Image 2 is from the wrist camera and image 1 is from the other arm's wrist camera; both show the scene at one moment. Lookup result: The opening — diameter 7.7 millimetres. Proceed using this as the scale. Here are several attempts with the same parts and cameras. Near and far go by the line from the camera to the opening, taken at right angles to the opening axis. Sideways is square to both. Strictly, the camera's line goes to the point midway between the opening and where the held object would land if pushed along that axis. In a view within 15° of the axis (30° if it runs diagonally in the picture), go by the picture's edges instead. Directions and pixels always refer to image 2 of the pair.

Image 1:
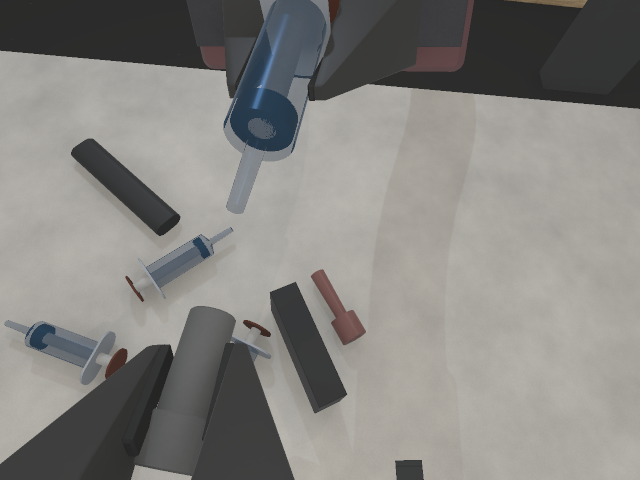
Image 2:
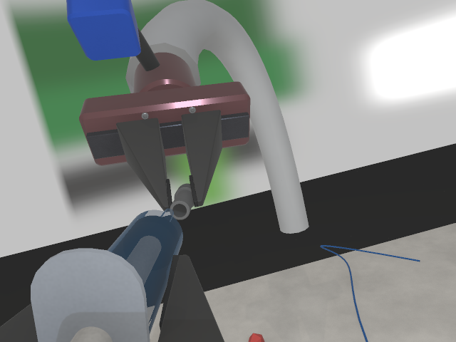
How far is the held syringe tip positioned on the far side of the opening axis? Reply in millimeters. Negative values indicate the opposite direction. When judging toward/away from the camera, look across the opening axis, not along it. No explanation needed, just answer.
-6.4

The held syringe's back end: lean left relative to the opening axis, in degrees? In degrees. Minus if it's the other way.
0

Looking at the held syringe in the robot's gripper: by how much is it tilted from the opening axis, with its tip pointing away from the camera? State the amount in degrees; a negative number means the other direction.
0
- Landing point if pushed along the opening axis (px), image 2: [178, 197]

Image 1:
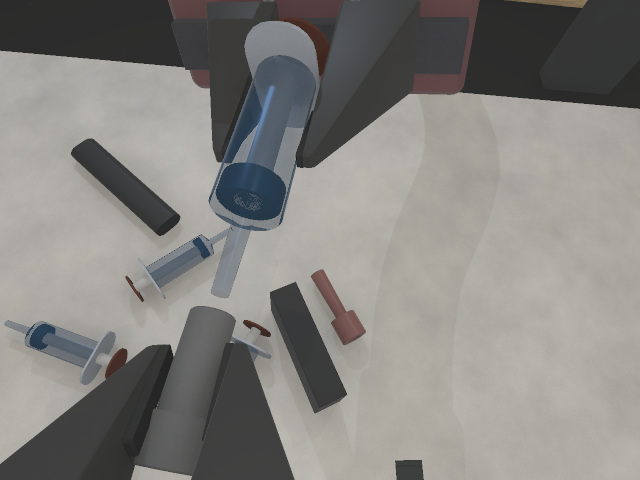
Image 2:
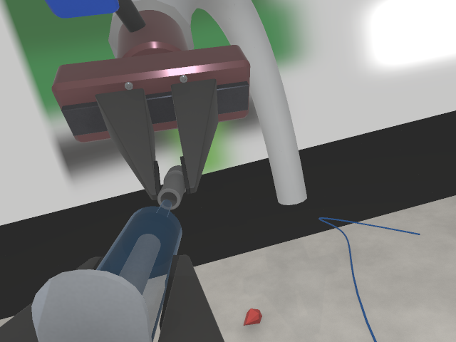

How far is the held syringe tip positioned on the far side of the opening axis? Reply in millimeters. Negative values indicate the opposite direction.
0.0

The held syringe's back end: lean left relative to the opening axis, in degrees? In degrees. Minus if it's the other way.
0

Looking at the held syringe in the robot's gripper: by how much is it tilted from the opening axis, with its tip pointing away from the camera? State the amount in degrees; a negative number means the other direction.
0
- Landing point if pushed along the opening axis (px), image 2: [168, 199]

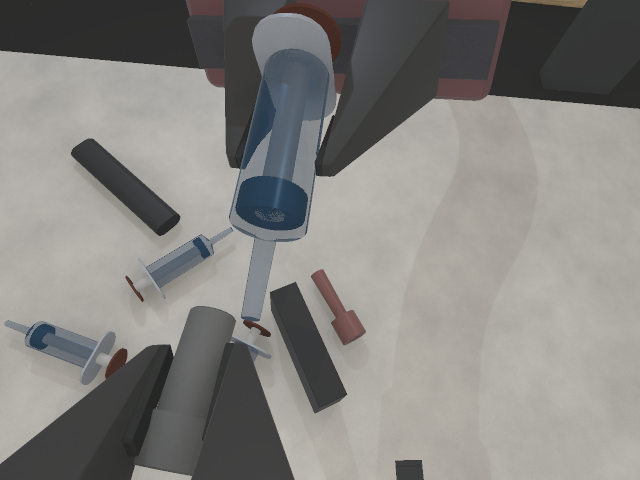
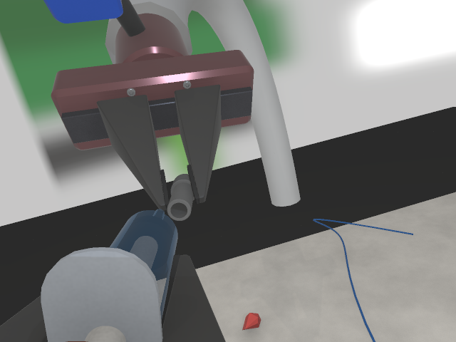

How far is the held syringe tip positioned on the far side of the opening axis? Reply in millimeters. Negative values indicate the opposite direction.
4.0

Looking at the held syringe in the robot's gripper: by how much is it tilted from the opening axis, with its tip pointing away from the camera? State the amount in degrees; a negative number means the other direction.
6
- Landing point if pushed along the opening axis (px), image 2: [159, 213]

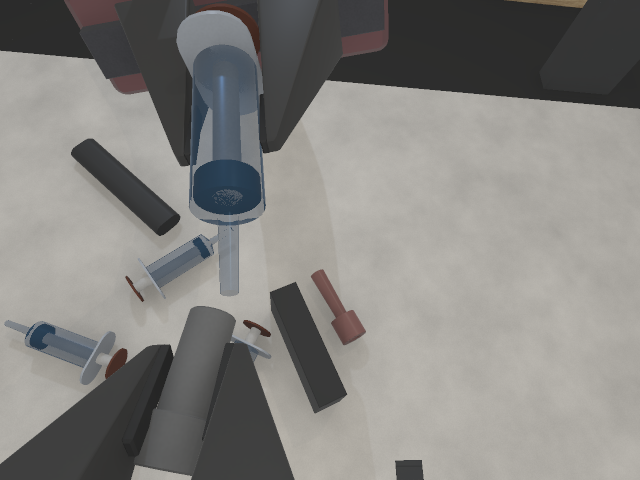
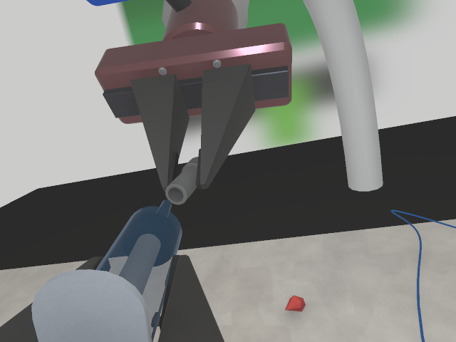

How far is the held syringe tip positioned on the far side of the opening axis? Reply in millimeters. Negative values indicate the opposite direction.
2.3

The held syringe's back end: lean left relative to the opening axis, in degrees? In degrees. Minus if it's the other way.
-8

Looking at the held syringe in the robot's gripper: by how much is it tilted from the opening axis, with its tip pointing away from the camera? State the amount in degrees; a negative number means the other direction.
14
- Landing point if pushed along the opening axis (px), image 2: [172, 197]
